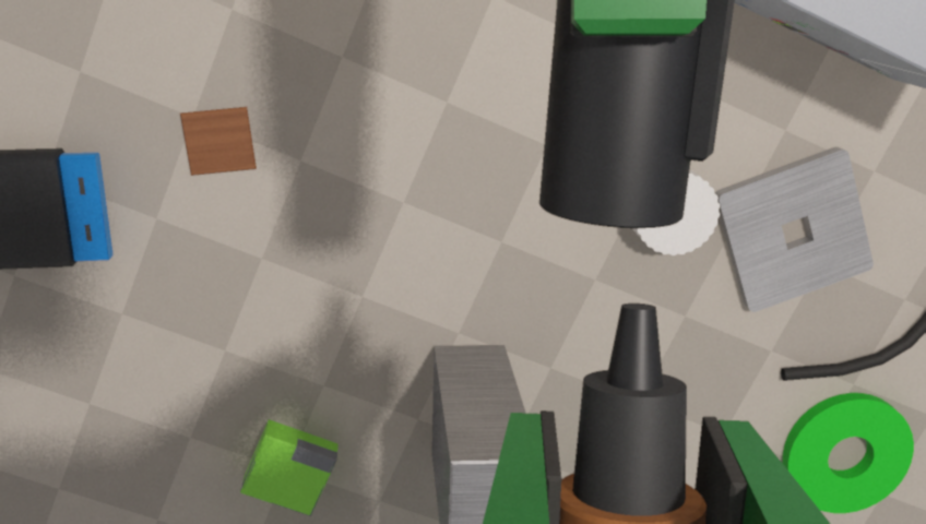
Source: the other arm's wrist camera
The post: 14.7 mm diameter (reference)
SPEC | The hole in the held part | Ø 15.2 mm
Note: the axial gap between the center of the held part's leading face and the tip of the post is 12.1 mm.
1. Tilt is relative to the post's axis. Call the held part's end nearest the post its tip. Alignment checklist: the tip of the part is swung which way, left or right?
left
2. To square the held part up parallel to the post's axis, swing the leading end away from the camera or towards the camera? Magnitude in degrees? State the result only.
Towards, 7 degrees
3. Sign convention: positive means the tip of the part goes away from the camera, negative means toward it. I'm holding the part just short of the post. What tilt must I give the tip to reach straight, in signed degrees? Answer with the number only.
-7
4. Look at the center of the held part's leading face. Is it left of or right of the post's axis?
Left
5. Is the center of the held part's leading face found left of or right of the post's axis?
Left
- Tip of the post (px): (638, 306)
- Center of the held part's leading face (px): (610, 211)
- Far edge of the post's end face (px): (638, 303)
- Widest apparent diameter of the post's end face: 35 px
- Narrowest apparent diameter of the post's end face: 7 px
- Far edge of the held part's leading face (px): (612, 196)
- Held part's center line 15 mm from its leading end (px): (623, 90)
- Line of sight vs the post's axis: 79 degrees
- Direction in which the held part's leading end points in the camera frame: [-0.06, 0.96, 0.29]
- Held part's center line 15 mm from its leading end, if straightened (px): (616, 89)
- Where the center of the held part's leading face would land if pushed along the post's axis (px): (605, 305)
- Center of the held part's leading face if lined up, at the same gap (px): (643, 212)
